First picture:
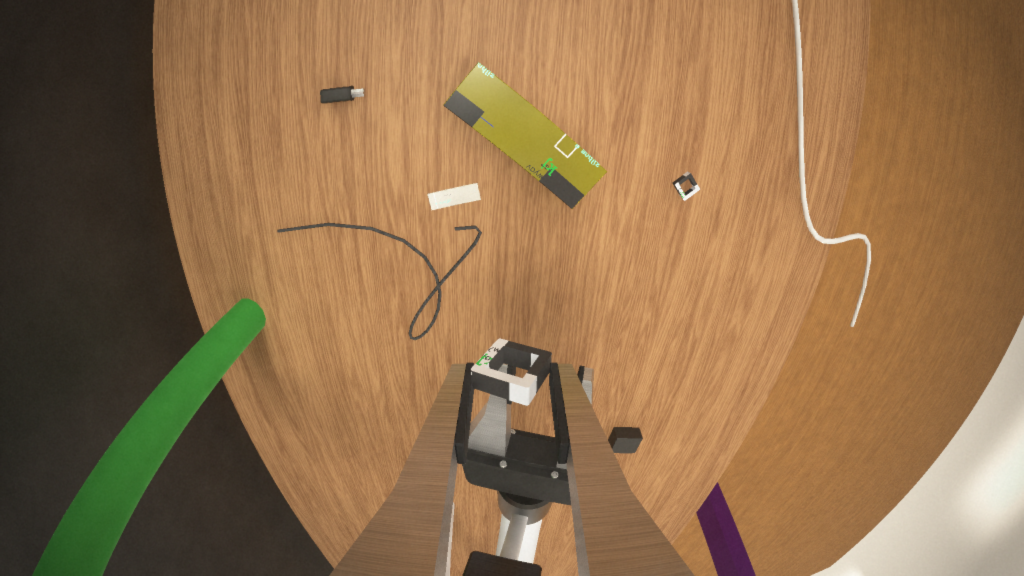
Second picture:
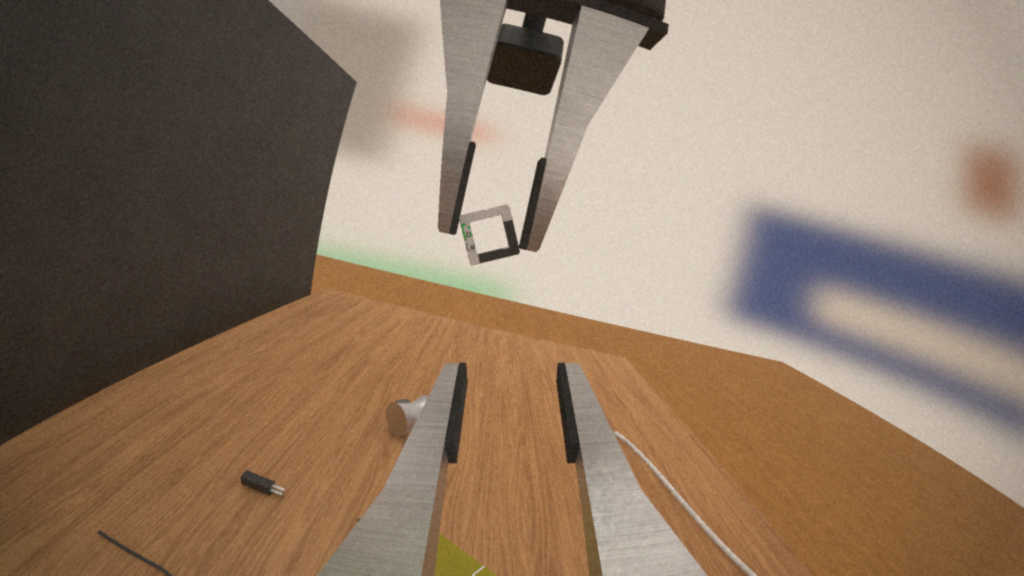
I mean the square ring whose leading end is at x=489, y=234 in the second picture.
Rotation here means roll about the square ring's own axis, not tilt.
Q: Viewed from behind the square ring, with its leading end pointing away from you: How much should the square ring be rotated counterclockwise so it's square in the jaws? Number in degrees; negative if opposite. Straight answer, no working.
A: 25
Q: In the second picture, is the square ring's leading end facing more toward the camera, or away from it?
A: Toward
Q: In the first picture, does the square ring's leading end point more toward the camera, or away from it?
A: Away
